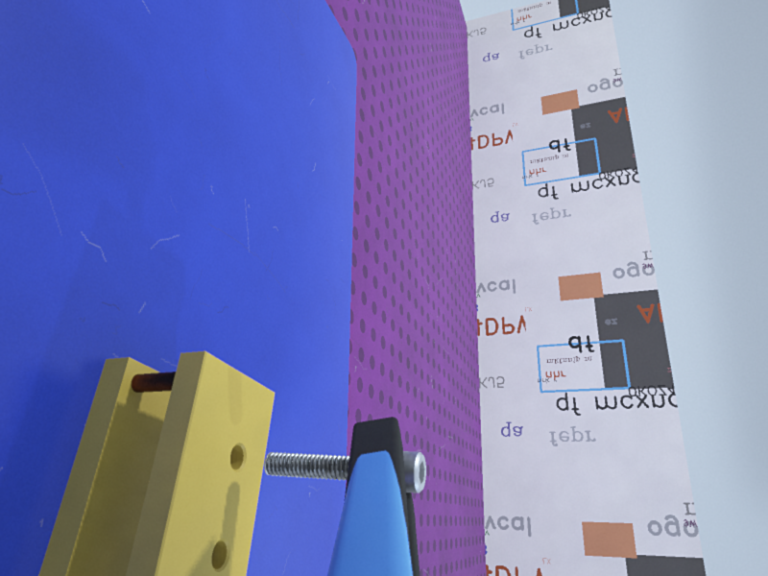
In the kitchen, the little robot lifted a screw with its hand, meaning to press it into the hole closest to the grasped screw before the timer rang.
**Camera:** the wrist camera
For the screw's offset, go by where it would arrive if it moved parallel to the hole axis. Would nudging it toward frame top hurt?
No

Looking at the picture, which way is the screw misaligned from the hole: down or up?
Down

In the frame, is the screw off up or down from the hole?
down

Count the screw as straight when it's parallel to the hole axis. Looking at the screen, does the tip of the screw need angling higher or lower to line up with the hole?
Lower

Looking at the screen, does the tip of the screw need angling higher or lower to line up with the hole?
Lower
